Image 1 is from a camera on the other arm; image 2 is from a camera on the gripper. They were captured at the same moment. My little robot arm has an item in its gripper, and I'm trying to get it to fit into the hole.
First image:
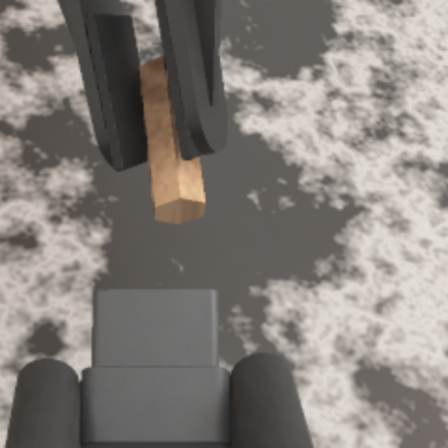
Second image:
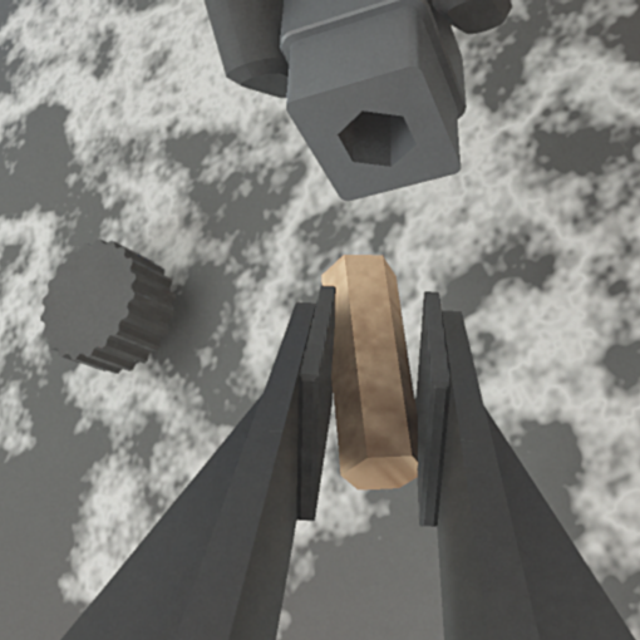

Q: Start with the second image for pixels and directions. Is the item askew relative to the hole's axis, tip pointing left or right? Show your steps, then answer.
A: Tip at (359,275)
20 mm back along its center line: (375,405)
If it were straight, that would be at (357,406)
The difference has a component of 17.6 px right
At about 8.18 px/mm, that's 17.6 / 8.18 = 2.2 mm
Its rear end leans asin(2.2 / 20) = 6° that way, so its tip points left
Answer: Left
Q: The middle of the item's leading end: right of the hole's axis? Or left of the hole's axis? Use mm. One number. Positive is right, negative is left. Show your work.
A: Tip at (359,275), hole at (377,139)
Gap along the axis ≈ 19.8 mm
Pushed straight in, it lands at (360,167)
Its miss has a component of 16.6 px left
Scale that way ≈ 6.96 px/mm
Offset = 16.6 / 6.96 = 2.4 mm
Answer: -2.4
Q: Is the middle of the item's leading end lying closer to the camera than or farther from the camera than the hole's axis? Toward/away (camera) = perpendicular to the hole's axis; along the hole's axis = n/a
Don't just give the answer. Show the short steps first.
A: The second image: tip at (359,275), hole at (377,139)
The first image: tip at (179,211), hole at (155,310)
Let g be the gap along the axis, d the offset away from the second image's camera, and s the offset to the right in the second image
s ≈ -2.4 mm
In the second image it looks 17.8 mm out along the axis: 0.69 g + 0.72 d + 0.01 s = 17.8
In the first image it looks 17.5 mm out along the axis: 0.95 g - 0.29 d - 0.12 s = 17.5
Solving: g = 19.9 mm, d = 5.7 mm
Answer: Farther
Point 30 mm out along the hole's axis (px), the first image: (155,148)
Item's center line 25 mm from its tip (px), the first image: (164,91)
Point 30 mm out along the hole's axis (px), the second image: (377,314)
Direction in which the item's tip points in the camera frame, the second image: [-0.13, -0.84, 0.52]
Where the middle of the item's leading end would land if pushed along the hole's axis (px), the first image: (180,318)
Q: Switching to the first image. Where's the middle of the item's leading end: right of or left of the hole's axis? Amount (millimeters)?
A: Right, 4.2 mm
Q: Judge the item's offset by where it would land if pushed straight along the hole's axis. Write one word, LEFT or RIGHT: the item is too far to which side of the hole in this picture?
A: RIGHT
